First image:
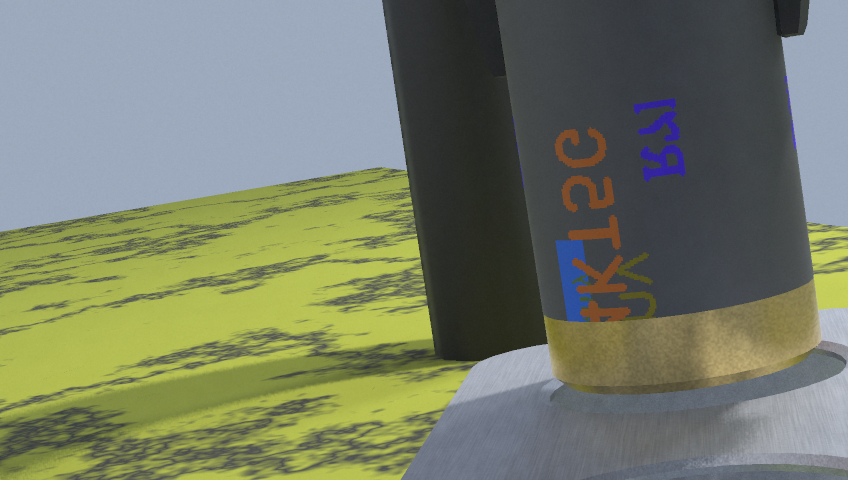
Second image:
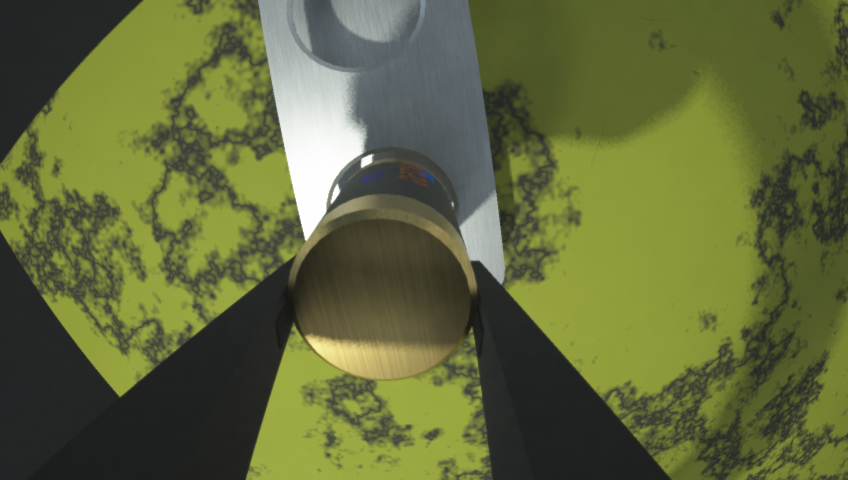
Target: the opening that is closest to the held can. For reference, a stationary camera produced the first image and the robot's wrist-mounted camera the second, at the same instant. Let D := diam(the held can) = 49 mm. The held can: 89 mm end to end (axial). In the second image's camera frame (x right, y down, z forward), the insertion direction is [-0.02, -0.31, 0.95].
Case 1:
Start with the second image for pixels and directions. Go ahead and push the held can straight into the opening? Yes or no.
Yes. It's lined up and straight, so slide it straight in.
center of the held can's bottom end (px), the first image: (687, 364)
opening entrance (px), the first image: (695, 373)
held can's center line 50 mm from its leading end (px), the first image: (647, 92)
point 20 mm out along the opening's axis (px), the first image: (680, 265)
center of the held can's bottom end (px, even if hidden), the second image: (394, 214)
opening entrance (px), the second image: (391, 213)
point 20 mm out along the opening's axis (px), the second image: (389, 226)
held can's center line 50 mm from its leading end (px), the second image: (388, 253)
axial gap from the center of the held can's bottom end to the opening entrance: 1.8 mm
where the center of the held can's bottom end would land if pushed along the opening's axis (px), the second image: (394, 213)
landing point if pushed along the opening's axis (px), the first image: (688, 374)
